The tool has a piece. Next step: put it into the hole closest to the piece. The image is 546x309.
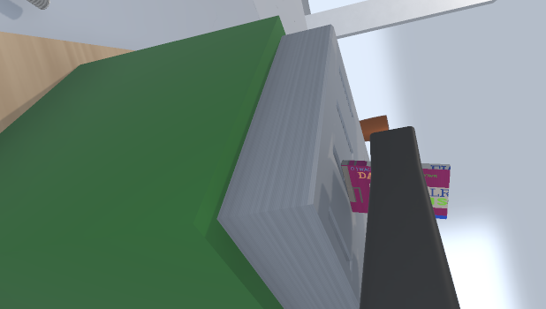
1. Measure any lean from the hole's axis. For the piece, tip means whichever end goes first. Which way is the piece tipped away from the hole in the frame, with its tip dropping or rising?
rising
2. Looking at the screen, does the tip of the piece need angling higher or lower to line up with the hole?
Lower
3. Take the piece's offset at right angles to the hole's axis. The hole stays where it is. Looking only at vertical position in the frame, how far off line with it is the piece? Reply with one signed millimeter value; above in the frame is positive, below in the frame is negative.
-3.3 mm
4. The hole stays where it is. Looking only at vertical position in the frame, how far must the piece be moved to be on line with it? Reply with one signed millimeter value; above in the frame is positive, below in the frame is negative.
+3.3 mm
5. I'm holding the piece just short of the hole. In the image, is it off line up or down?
down
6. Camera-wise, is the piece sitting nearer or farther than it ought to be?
nearer
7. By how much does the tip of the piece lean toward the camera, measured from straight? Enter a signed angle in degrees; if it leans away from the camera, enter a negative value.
-4.4°
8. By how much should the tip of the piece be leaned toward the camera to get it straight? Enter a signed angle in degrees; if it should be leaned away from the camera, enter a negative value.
4.4°
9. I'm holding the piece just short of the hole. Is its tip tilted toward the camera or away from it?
Away from the camera.
